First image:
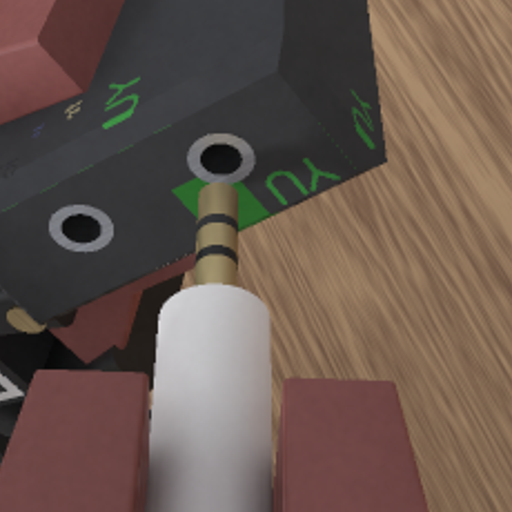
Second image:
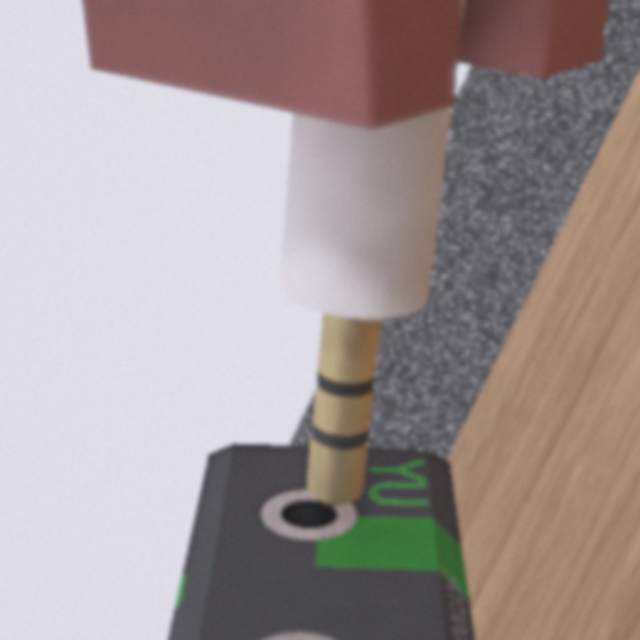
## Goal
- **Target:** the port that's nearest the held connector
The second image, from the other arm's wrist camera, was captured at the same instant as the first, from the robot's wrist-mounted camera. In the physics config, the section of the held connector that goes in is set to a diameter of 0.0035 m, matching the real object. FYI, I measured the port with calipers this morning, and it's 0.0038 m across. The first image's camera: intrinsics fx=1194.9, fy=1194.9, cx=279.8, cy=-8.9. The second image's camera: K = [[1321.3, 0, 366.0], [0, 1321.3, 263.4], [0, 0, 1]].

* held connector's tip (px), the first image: (218, 192)
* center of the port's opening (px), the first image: (221, 159)
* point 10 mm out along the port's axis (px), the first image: (217, 240)
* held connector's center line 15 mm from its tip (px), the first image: (214, 331)
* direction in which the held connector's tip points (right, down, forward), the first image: [-0.02, -0.59, 0.81]
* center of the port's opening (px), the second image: (309, 514)
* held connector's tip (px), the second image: (334, 495)
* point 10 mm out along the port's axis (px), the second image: (313, 371)
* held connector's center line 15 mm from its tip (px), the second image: (355, 272)
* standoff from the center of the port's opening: 2.2 mm
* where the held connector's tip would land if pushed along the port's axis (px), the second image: (333, 525)
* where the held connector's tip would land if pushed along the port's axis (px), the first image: (219, 175)
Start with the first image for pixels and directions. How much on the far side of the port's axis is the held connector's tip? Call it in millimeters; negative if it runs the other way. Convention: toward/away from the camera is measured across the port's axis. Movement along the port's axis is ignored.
2.0
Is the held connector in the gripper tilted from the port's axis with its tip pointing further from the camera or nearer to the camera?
nearer
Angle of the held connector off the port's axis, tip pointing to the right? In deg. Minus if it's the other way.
-1
